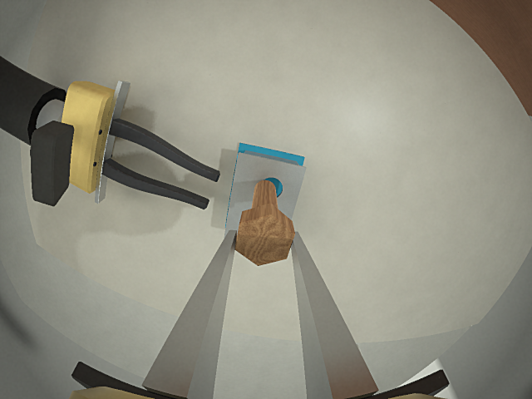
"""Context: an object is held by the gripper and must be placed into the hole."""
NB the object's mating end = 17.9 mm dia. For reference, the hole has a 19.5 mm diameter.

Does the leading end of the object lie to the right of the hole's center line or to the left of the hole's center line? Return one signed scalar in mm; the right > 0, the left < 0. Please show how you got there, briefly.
Tip at (265, 190), hole at (271, 188)
Gap along the axis ≈ 1.9 mm
Pushed straight in, it lands at (265, 189)
Its miss has a component of 6.2 px to the left
Scale that way ≈ 1.19 px/mm
Offset = 6.2 / 1.19 = 5.2 mm
Answer: -5.2
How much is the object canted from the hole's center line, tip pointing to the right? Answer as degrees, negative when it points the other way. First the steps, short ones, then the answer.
Tip at (265, 190)
50 mm back along its center line: (264, 217)
If it were straight, that would be at (264, 217)
The difference has a component of 0.0 px to the right
At about 1.62 px/mm, that's 0.0 / 1.62 = 0.0 mm
Its rear end leans asin(0.0 / 50) = 0° that way
Answer: 0
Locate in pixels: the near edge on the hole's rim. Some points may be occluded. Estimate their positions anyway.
(270, 177)
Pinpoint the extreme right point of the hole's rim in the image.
(282, 188)
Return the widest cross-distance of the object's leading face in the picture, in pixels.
21
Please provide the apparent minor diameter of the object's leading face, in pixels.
20
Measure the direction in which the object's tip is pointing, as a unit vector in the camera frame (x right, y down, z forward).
[0.01, -0.36, 0.93]
